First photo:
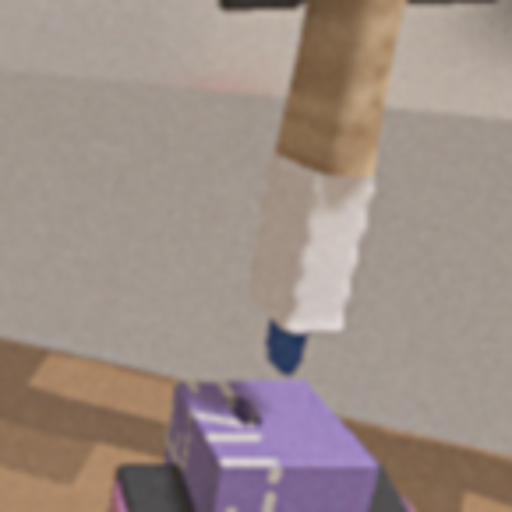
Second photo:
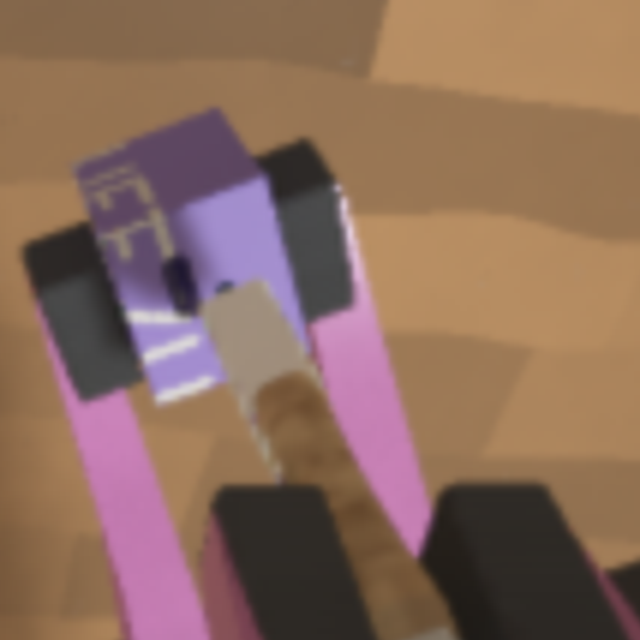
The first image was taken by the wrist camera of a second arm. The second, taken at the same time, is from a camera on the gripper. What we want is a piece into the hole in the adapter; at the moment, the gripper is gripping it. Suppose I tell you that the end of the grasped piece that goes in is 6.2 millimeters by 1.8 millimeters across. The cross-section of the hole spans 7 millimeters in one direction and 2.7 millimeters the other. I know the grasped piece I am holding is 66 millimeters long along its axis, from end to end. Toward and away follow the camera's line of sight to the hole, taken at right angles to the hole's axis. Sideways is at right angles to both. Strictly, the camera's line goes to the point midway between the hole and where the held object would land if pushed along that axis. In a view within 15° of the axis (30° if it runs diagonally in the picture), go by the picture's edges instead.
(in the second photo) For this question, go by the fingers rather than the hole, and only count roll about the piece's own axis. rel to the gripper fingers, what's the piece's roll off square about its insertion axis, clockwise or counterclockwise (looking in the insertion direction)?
counterclockwise

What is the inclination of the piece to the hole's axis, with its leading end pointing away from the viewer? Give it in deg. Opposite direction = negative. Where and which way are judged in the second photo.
-1

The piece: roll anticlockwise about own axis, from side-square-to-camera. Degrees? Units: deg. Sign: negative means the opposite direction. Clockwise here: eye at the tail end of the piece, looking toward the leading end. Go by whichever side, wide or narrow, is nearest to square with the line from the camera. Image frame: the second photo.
-5
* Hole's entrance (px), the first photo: (242, 410)
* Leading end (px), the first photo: (280, 367)
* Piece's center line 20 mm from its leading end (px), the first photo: (319, 171)
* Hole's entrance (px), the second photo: (182, 288)
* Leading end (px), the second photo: (229, 301)
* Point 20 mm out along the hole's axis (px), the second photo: (241, 410)
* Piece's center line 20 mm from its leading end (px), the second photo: (299, 432)
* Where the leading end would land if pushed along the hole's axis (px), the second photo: (215, 274)
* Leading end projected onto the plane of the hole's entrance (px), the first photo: (271, 410)

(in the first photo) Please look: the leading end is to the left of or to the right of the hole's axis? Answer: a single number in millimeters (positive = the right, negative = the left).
3

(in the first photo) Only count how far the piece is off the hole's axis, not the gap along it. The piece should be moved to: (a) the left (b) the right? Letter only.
a
